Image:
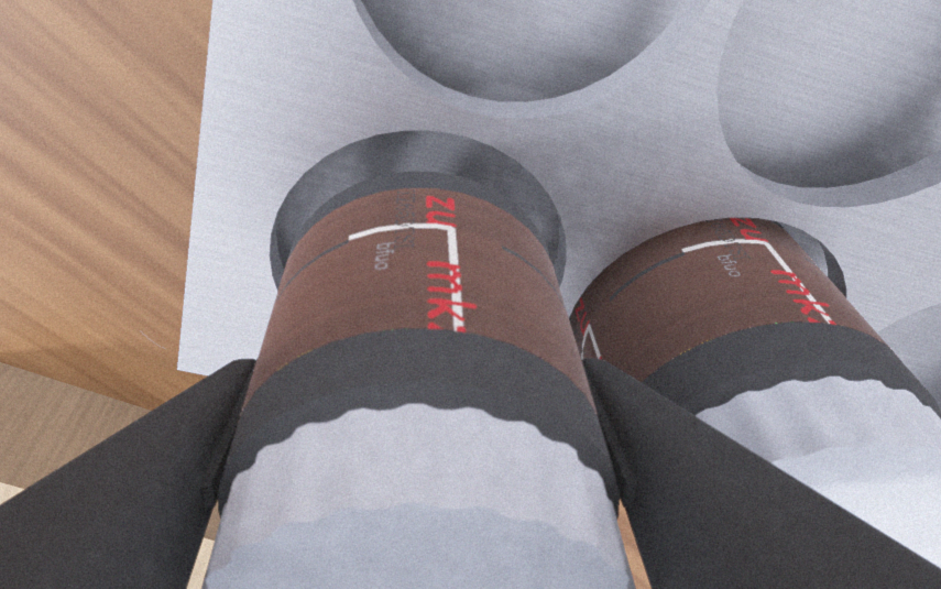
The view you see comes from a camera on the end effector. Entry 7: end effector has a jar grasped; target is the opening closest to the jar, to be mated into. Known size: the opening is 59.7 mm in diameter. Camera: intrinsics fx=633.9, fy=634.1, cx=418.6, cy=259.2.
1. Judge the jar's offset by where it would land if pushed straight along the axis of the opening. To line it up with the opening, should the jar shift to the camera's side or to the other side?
the camera's side

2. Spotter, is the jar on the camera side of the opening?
No

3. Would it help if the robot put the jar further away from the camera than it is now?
No
